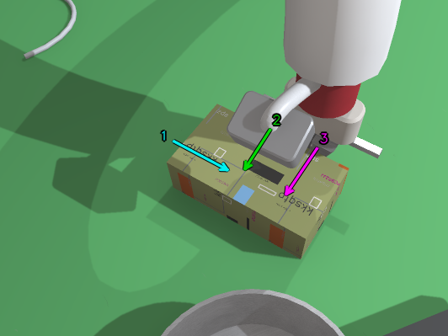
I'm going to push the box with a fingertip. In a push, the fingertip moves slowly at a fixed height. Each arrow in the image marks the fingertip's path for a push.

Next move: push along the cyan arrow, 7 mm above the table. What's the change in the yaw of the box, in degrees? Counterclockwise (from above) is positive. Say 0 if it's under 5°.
0
